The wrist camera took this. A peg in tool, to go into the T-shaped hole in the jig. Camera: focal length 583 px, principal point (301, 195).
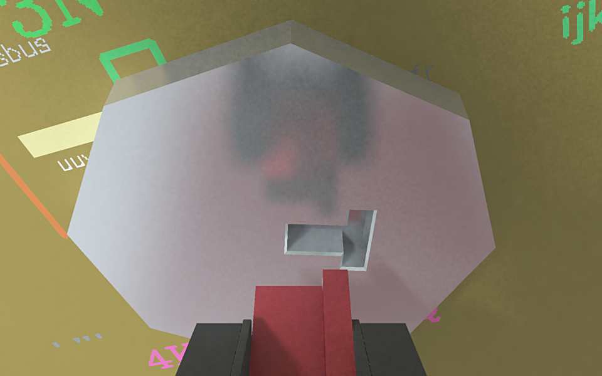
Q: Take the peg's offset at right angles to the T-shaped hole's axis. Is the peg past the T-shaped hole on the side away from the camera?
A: No

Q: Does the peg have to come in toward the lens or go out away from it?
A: out

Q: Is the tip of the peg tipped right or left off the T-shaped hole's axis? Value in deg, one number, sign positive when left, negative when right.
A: 0

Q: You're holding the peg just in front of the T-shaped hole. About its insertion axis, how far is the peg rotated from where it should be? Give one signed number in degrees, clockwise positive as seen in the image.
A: -3°

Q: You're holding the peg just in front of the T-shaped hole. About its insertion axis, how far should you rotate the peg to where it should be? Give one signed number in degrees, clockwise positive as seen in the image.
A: +3°

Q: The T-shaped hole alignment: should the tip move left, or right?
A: Right

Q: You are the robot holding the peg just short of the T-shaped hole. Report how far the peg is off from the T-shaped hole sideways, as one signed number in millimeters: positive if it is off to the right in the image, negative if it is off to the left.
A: -6 mm

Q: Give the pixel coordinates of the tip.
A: (301, 299)

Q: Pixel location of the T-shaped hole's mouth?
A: (328, 240)

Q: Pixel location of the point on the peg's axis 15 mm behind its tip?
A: (301, 364)

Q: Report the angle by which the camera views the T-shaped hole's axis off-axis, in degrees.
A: 46°

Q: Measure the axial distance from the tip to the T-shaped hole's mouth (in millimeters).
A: 17 mm

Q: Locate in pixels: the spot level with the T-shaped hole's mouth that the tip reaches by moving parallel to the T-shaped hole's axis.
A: (301, 239)
